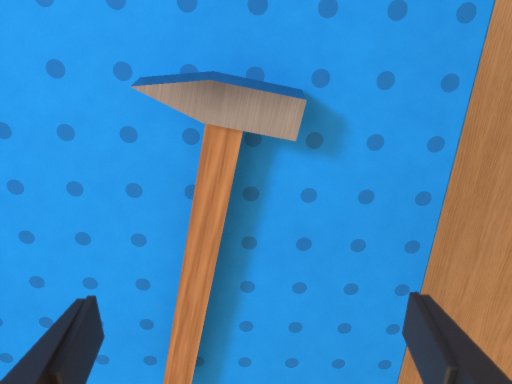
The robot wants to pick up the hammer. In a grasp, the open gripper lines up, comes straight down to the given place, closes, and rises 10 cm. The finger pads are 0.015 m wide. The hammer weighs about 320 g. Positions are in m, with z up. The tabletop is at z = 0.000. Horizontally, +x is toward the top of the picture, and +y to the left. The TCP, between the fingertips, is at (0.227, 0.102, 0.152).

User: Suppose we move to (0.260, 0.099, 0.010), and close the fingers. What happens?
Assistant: A finger hits the hammer on the way in.

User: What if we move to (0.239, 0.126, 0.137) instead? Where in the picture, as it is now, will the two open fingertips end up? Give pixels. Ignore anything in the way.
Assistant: (22, 247) and (307, 244)

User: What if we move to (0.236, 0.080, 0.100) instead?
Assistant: (201, 196) and (422, 193)
